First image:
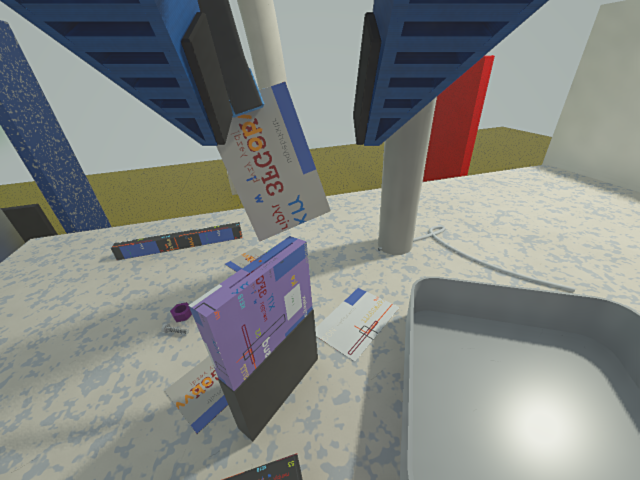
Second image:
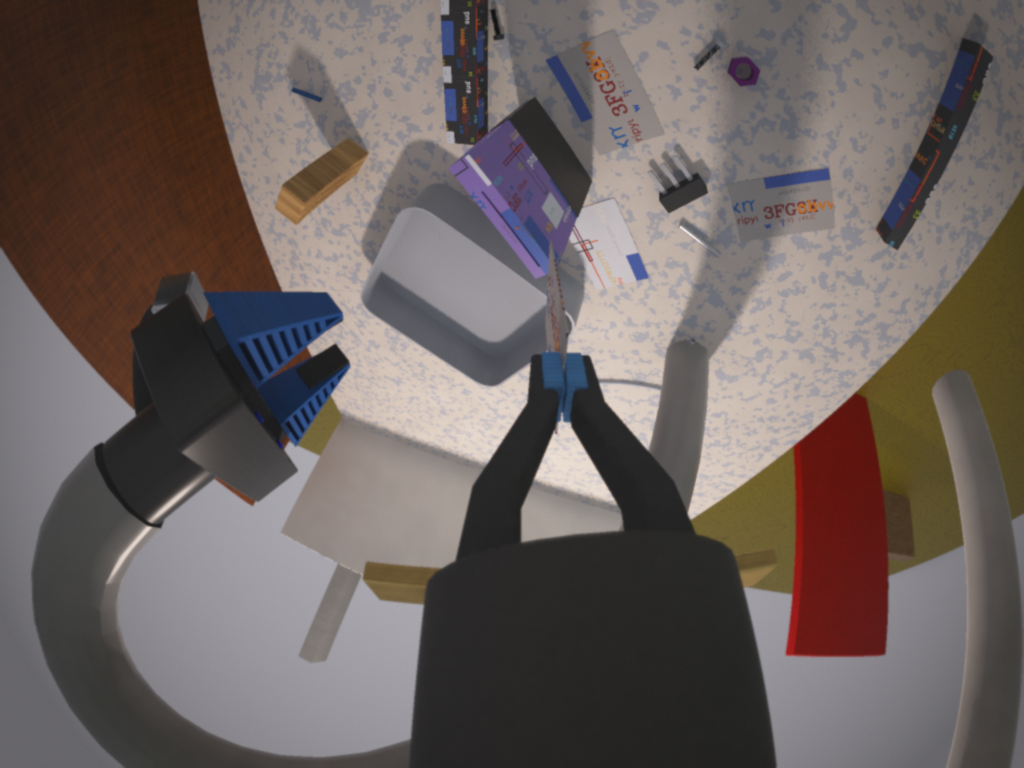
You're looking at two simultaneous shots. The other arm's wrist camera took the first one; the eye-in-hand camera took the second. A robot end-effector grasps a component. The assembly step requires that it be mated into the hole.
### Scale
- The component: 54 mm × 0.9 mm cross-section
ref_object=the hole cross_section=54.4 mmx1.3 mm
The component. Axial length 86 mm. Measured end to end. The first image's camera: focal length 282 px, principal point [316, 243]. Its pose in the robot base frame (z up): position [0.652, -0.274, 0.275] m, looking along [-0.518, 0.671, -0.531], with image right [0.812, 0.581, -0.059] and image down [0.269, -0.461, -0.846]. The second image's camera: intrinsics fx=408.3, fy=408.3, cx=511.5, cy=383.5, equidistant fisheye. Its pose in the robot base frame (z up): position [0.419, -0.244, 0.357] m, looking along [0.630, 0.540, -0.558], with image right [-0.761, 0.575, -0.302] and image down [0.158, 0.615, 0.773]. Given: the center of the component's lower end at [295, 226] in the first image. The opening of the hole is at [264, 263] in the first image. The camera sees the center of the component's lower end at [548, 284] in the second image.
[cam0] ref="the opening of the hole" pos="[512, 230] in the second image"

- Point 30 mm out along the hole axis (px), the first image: [255, 219]
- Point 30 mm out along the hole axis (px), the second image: [493, 261]
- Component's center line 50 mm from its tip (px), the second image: [555, 336]
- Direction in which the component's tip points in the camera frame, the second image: [0.01, -0.67, 0.74]
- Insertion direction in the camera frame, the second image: [0.30, -0.77, 0.56]
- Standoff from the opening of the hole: 0.81 cm
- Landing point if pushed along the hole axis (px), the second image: [551, 276]
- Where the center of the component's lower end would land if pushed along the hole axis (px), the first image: [297, 236]
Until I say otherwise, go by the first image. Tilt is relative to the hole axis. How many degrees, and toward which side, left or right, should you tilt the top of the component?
14 degrees, right
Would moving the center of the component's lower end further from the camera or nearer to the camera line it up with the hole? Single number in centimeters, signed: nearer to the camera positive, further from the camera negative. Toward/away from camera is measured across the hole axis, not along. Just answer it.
2.68
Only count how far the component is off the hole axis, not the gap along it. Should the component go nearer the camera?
Yes
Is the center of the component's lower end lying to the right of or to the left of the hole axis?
Right
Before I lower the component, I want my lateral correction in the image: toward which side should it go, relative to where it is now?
The left.
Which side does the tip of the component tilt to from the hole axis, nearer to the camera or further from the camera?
Nearer
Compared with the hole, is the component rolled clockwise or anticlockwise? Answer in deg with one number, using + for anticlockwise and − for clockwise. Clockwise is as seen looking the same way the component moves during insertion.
-35
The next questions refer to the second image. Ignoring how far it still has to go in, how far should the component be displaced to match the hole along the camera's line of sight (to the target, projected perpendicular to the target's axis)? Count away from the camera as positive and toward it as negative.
-17.7 mm
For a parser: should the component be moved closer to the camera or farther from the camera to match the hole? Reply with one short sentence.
It should be moved closer to the camera.
